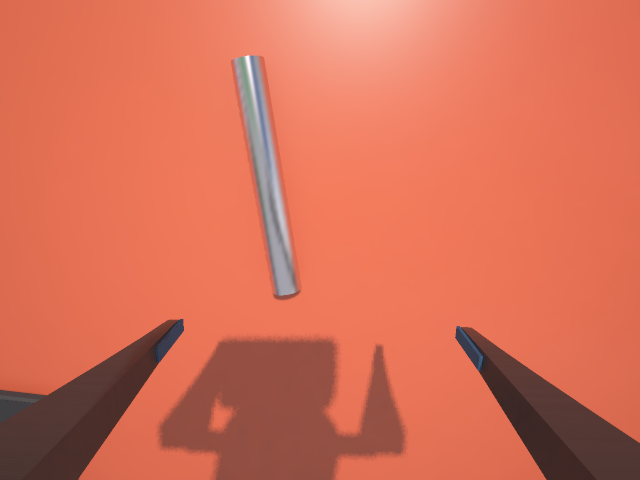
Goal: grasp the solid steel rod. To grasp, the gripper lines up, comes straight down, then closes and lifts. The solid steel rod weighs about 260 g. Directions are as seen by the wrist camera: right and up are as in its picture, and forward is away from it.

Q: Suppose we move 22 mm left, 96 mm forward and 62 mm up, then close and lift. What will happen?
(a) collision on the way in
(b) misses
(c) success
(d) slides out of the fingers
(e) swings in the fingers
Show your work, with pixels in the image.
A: Open fingertips: (203, 182) and (360, 186)
Their height above the table: 6 mm
Way in: clear.
The fingers overlap it by 12 mm from their tips.
Width at the pads: 18 mm
Once gripped, the pads press on it about 10° from head-on.
Weight: about 260 g
Center of mass: (268, 182), 1 mm horizontally from the middle of where it's gripped
The pads can hold that.
Answer: c

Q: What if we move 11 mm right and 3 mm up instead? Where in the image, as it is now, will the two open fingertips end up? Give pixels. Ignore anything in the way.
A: (217, 315) and (489, 322)

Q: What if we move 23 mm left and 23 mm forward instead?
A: (147, 311) and (378, 317)

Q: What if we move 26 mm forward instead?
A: (206, 310) and (433, 316)

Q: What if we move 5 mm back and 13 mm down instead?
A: (178, 368) and (461, 376)
